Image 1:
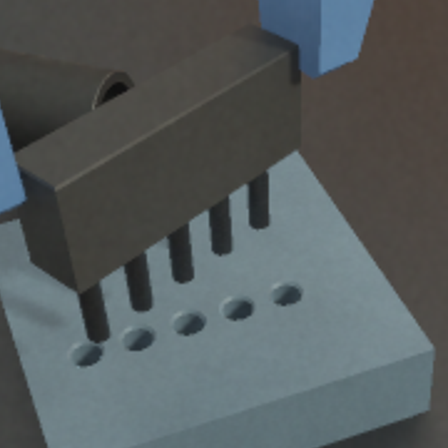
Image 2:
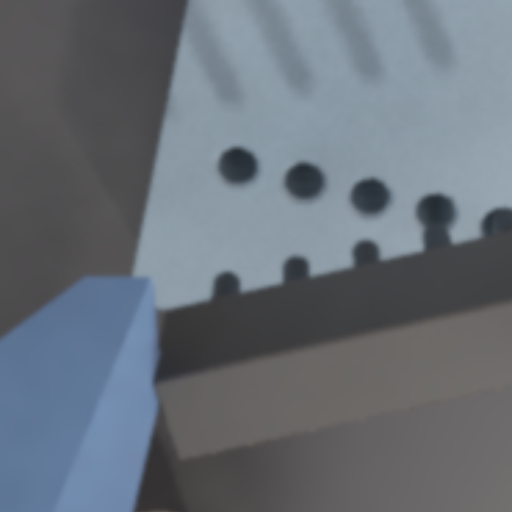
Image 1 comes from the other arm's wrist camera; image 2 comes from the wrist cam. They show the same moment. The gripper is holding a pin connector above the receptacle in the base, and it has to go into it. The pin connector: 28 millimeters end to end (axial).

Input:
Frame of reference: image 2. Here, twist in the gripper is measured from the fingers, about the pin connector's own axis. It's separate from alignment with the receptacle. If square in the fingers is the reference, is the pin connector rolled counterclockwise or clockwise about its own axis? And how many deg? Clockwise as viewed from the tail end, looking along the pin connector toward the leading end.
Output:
counterclockwise, 13°
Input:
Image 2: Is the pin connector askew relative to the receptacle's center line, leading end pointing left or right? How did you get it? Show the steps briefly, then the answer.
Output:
Leading end at (365, 251)
20 mm back along its center line: (372, 337)
If it were straight, that would be at (364, 335)
The difference has a component of 7.7 px right
At about 10.15 px/mm, that's 7.7 / 10.15 = 0.8 mm
Its tail end leans asin(0.8 / 20) = 2° that way, so its leading end points left
Final answer: left
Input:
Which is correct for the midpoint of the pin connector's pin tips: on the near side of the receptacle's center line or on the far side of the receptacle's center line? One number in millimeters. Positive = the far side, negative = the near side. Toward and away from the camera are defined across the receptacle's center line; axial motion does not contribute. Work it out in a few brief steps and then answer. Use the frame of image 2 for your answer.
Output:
Image 2: leading end at (365, 251), receptacle at (369, 197)
Image 1: leading end at (183, 276), receptacle at (187, 322)
Let g be the gap along the axis, d the offset away from image 2's camera, and s the offset to the right in image 2
s ≈ -0.4 mm
In image 2 it looks 6.0 mm out along the axis: 0.37 g + 0.93 d = 6.0
In image 1 it looks 6.5 mm out along the axis: 0.73 g - 0.62 d + 0.28 s = 6.5
Solving: g = 10.9 mm, d = 2.1 mm
Final answer: 2.1
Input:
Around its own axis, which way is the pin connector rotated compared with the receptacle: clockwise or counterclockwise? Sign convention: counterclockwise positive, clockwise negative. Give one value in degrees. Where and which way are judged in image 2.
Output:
27
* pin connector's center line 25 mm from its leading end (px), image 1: (164, 116)
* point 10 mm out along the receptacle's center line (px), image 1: (178, 271)
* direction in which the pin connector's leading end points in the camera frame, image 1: [0.00, 0.62, 0.78]
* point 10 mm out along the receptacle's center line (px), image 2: (369, 231)
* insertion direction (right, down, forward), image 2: [0.00, -0.38, 0.92]
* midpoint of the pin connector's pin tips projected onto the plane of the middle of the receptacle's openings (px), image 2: (366, 214)
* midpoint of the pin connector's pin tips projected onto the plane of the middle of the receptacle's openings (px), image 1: (192, 331)
